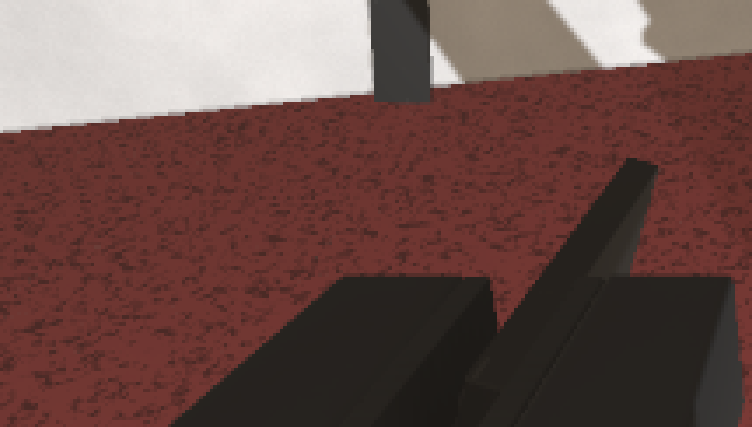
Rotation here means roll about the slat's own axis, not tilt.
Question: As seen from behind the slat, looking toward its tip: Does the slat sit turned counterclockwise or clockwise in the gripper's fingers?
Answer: clockwise
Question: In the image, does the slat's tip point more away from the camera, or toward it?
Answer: away
